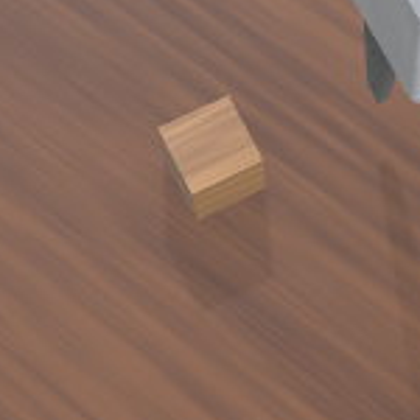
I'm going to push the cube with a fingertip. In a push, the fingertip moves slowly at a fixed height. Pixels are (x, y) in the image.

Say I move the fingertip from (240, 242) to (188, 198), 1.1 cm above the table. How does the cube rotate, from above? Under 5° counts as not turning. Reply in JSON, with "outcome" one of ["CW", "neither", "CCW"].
{"outcome": "CW"}
